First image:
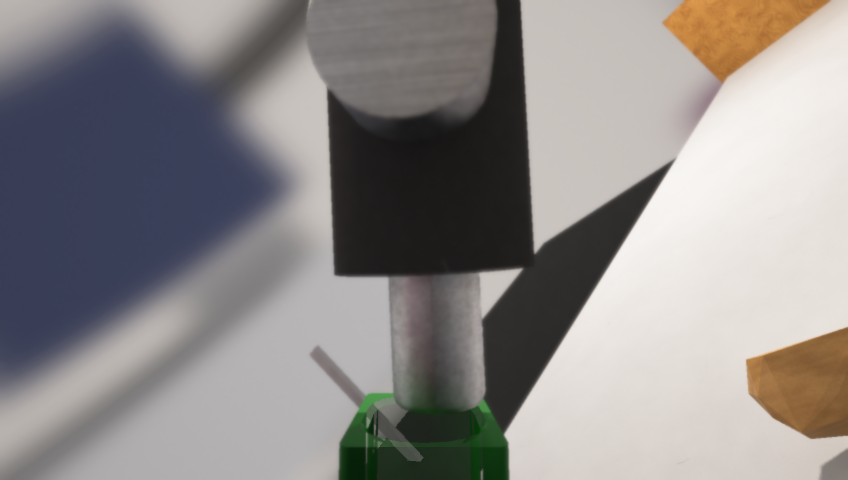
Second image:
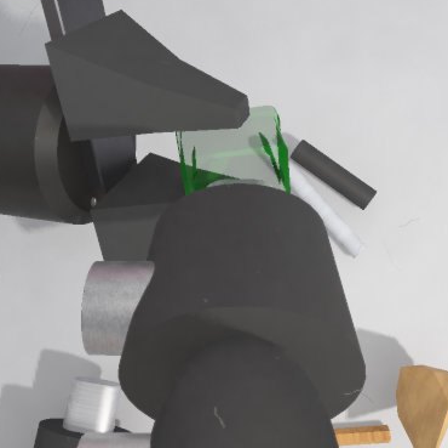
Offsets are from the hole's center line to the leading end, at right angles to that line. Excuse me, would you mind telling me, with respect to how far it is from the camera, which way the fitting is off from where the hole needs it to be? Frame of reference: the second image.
Too far from the camera

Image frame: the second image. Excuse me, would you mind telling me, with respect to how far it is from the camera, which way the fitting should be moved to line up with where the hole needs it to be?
Nearer the camera

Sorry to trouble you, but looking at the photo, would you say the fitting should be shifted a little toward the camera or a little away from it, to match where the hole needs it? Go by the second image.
toward

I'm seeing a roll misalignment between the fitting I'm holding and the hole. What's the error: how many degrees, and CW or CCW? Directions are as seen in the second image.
6° CW

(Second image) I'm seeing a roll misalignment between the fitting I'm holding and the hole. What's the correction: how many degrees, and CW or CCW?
6° CCW

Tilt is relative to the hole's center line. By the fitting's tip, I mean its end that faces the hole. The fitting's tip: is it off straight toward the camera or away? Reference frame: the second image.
Away, by 3°.

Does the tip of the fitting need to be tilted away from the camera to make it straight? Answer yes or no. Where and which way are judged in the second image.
no

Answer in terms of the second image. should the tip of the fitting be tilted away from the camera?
no

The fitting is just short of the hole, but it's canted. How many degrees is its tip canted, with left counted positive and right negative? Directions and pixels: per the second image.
-5°

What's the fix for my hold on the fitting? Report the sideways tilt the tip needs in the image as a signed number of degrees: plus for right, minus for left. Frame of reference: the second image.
-5°
